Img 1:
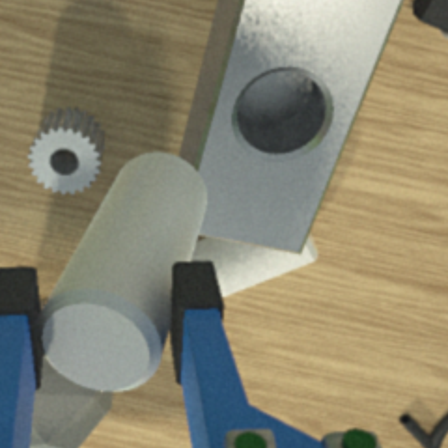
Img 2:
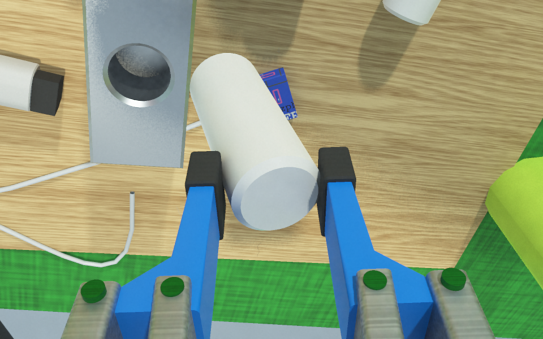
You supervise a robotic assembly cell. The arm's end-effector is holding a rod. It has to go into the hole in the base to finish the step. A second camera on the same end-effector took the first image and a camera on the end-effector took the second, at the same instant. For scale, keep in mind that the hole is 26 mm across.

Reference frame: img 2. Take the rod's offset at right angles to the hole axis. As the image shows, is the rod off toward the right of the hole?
Yes

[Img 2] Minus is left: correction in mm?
-32 mm

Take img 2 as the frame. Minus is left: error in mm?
32 mm

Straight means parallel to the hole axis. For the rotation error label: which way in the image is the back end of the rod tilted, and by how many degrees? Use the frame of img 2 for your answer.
Right, 10.0°

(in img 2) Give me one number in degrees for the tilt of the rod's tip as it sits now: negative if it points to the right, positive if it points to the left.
+10.0°

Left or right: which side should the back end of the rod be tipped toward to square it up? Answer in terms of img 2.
Left

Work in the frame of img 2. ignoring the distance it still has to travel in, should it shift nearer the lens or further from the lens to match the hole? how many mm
further from the lens, 16 mm
